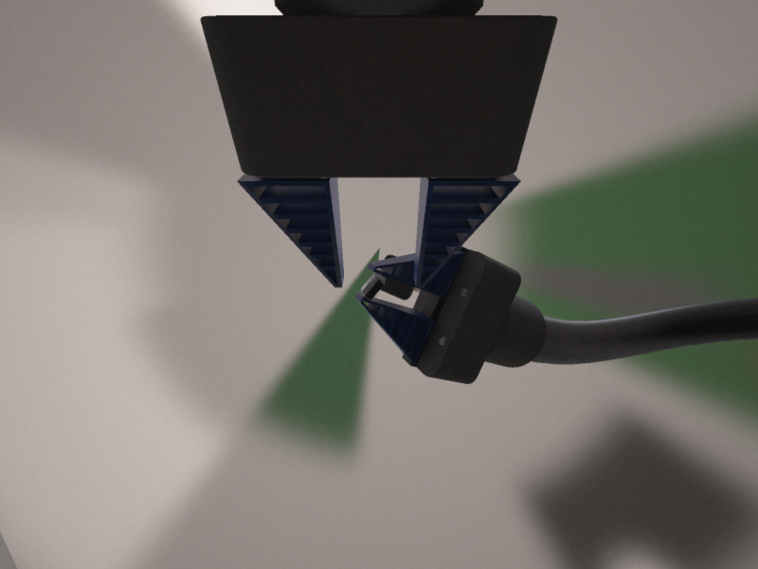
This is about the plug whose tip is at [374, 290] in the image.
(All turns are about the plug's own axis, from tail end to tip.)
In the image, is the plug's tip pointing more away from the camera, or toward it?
toward
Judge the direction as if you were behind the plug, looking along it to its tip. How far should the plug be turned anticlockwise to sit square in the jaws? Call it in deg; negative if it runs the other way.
-18
